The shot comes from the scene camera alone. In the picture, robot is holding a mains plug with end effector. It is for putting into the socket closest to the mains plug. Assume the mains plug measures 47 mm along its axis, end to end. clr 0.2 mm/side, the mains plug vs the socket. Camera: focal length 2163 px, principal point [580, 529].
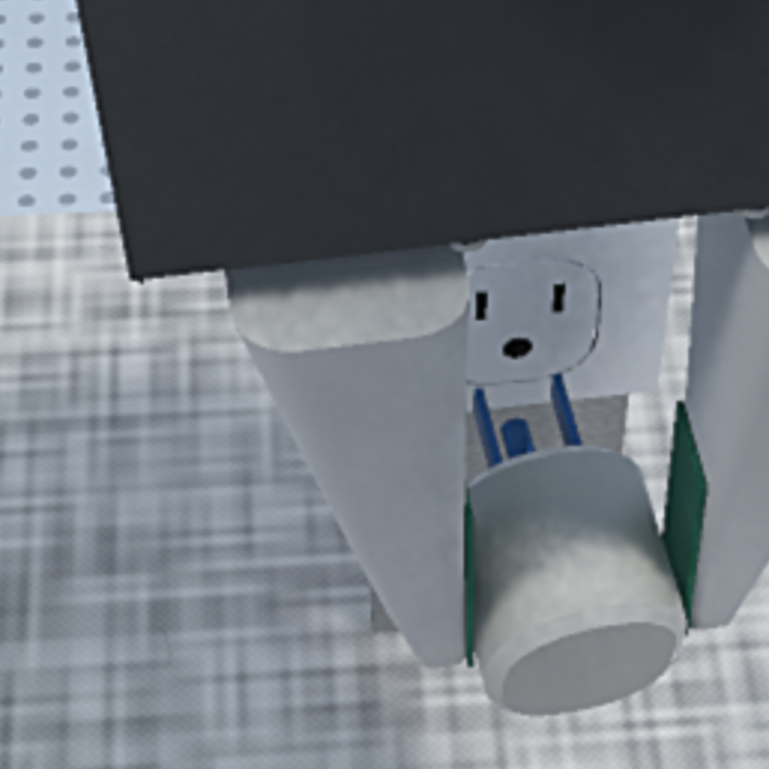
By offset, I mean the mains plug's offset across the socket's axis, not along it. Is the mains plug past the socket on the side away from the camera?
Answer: Yes
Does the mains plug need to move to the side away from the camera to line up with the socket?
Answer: No
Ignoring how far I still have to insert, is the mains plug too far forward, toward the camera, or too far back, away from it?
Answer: It's too far back.
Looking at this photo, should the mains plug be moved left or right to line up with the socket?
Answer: It should be moved right.
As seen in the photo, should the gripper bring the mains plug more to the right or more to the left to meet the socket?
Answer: It should bring it more to the right.
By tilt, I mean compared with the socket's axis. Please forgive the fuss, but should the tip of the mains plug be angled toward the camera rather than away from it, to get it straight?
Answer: No
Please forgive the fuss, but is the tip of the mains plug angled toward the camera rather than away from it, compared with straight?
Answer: Yes
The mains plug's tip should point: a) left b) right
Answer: b
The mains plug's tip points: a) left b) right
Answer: a
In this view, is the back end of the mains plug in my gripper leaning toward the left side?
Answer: No
